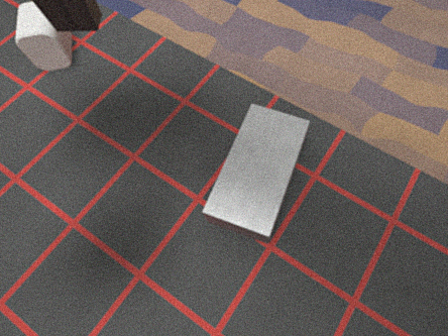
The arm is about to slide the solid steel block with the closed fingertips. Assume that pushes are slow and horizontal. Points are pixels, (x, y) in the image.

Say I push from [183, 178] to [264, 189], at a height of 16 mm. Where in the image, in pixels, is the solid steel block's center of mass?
[259, 170]

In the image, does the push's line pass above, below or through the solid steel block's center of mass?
Below it

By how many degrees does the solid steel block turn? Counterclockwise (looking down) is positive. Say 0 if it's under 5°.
42
